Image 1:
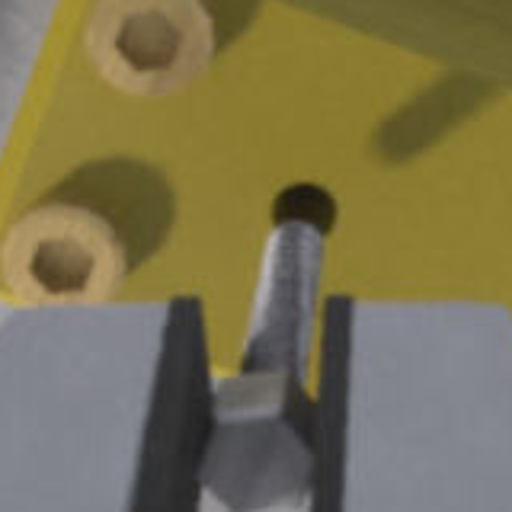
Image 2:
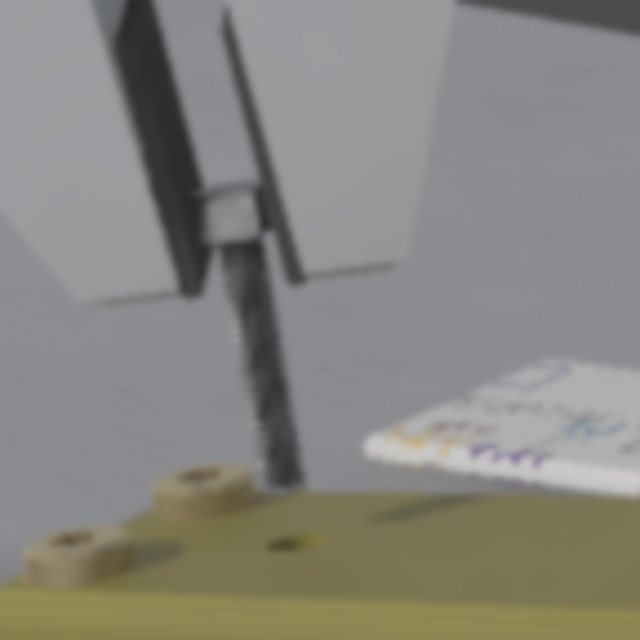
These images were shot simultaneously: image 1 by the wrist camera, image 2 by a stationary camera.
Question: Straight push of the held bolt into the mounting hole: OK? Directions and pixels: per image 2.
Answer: Yes. It's lined up and straight, so guide it straight in.
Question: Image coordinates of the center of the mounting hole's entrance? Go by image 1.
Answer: [304, 213]
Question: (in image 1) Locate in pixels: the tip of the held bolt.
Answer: [295, 246]
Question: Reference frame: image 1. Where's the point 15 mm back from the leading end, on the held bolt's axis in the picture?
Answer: [265, 416]
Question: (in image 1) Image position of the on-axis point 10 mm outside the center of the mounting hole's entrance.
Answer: [293, 311]
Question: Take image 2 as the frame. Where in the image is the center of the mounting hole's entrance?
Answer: [297, 542]
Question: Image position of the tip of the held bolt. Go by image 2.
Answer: [283, 488]
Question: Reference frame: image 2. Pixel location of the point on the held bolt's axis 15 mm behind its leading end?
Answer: [241, 241]
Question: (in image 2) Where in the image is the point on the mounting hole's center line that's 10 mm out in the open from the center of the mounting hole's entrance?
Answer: [272, 380]
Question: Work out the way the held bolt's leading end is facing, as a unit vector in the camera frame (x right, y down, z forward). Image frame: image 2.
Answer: [0.16, 0.95, 0.28]
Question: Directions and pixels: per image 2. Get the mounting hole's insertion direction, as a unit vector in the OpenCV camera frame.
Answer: [0.14, 0.94, 0.31]
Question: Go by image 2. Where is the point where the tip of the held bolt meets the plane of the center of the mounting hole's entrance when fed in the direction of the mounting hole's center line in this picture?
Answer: [292, 543]
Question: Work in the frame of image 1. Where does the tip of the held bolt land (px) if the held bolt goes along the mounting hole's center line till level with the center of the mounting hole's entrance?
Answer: [299, 215]
